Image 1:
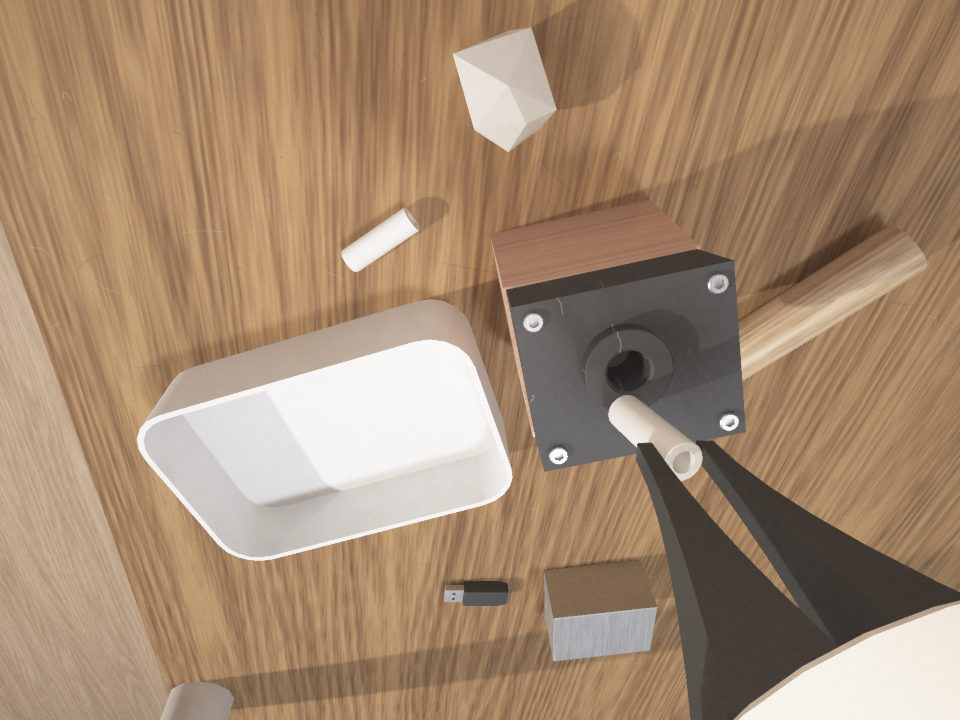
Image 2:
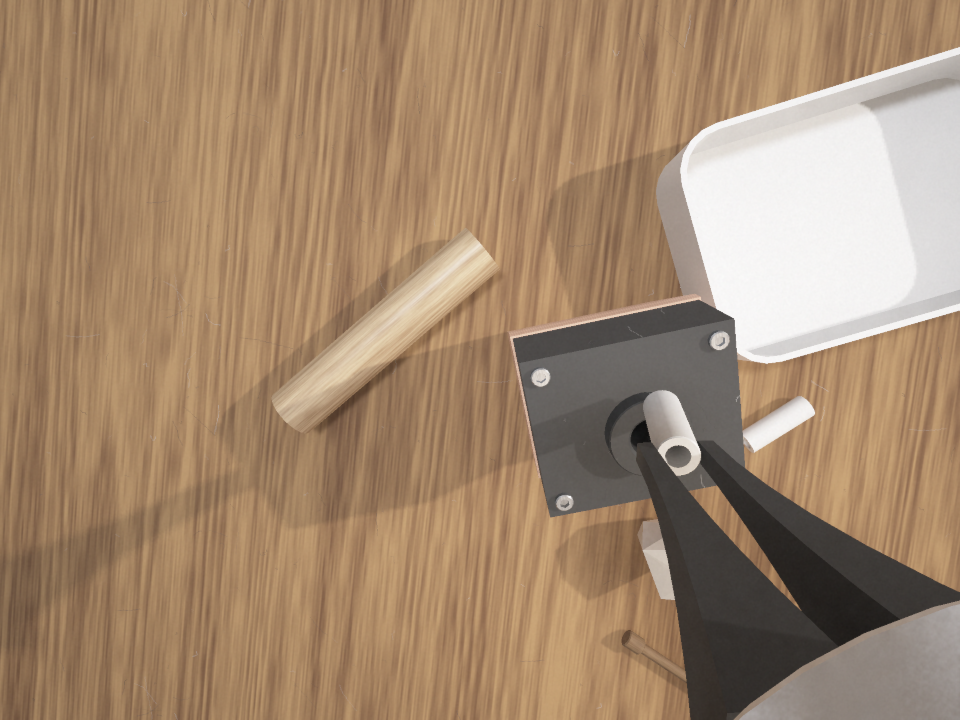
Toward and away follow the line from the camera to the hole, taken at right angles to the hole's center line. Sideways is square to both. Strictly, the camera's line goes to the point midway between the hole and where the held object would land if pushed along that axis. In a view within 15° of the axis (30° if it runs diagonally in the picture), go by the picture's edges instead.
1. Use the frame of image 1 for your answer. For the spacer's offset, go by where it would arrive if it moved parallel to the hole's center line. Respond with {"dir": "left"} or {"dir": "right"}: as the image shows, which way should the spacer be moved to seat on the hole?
{"dir": "right"}
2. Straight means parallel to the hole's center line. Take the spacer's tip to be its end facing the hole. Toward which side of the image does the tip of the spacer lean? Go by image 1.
Left
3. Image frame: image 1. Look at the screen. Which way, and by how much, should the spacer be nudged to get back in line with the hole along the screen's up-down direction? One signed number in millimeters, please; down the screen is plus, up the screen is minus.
-11.6 mm
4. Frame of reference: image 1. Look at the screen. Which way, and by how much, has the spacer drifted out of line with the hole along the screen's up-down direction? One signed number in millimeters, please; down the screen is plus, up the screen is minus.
+11.6 mm
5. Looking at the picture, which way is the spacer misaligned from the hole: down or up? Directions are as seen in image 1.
Down
